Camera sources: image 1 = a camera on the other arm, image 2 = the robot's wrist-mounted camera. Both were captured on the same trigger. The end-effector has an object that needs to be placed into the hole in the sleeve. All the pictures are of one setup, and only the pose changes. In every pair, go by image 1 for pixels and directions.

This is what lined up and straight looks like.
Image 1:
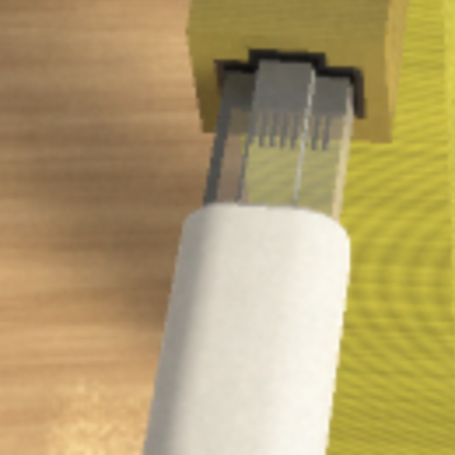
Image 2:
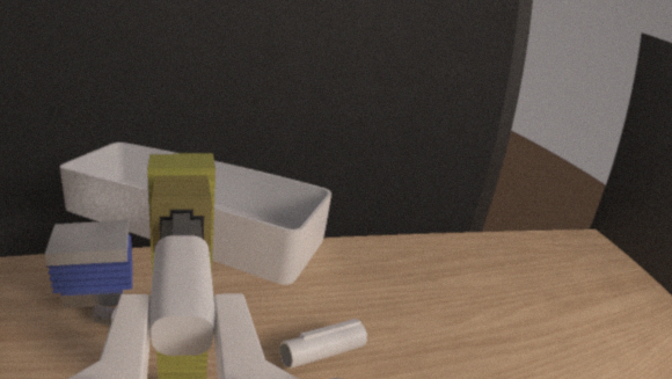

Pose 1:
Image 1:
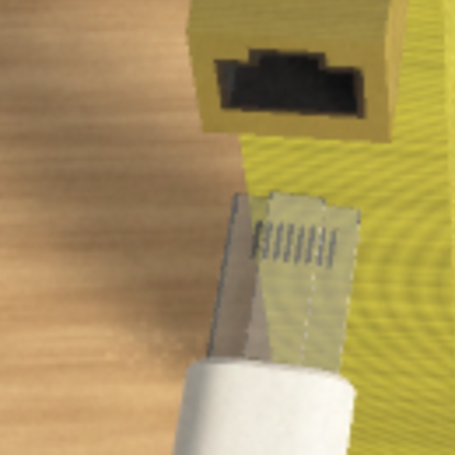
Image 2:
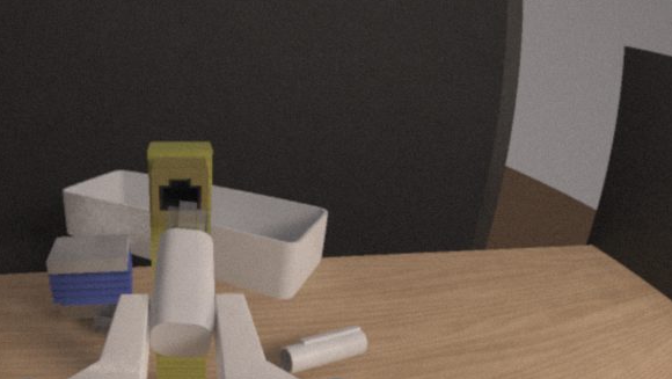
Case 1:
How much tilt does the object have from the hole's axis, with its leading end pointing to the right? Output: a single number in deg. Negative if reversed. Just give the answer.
0
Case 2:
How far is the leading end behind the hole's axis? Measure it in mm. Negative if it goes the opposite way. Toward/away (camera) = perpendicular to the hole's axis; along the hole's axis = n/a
+2
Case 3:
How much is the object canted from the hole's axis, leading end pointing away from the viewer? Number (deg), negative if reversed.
-13
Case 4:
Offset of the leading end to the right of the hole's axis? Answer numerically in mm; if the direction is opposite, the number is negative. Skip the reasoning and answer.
+2
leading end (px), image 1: (298, 209)
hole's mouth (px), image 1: (291, 88)
